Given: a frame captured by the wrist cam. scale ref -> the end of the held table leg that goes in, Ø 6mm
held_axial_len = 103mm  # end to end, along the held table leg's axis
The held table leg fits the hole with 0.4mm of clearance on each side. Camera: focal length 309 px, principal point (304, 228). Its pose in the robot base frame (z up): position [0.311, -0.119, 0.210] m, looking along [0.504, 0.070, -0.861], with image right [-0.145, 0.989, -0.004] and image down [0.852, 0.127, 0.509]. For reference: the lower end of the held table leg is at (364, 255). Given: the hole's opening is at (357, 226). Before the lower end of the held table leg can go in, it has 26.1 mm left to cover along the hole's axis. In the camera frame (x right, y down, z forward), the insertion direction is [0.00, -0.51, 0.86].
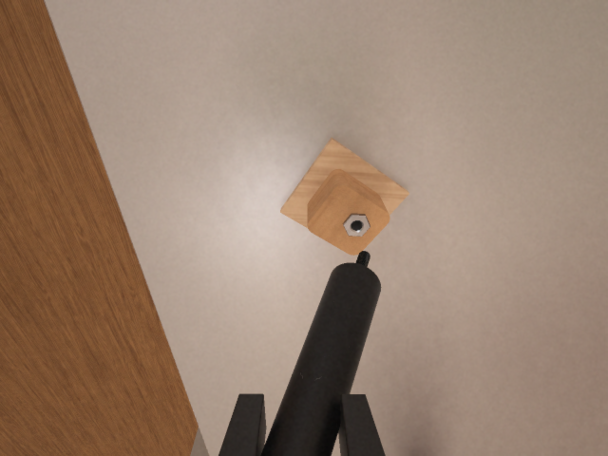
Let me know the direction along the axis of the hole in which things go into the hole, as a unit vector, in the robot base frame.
[0.00, 0.00, -1.00]
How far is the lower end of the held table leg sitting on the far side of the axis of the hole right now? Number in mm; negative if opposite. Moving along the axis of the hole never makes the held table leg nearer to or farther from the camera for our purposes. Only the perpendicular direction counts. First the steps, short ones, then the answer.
Tip at (364, 255), hole at (357, 226)
Gap along the axis ≈ 26.1 mm
Pushed straight in, it lands at (357, 229)
Its miss has a component of 2.8 px further from the camera
Scale that way ≈ 1.47 px/mm
Offset = 2.8 / 1.47 = 1.9 mm
Answer: 1.9
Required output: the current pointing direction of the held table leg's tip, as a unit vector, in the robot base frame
[-0.04, 0.34, -0.94]
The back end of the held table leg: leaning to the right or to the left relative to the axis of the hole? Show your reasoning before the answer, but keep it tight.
Tip at (364, 255)
50 mm back along its center line: (339, 327)
If it were straight, that would be at (387, 334)
The difference has a component of 43.3 px to the left
At about 2.69 px/mm, that's 43.3 / 2.69 = 16.1 mm
Its back end leans asin(16.1 / 50) = 19° that way, so its tip points to the right
Answer: left
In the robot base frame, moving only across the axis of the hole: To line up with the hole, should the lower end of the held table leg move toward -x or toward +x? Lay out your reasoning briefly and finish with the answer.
Move to the right ≈ 0.3 mm, along [-0.45, 0.89, 0.00]
Move further from the camera ≈ -1.9 mm, along [0.89, 0.45, 0.00]
x: 0.3 × -0.45 + -1.9 × 0.89 = -1.8 mm
Answer: -x
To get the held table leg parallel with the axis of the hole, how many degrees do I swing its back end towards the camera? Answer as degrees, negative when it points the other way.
-7
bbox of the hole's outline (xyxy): [351, 221, 362, 231]
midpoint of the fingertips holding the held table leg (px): (302, 412)
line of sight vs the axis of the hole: 32°
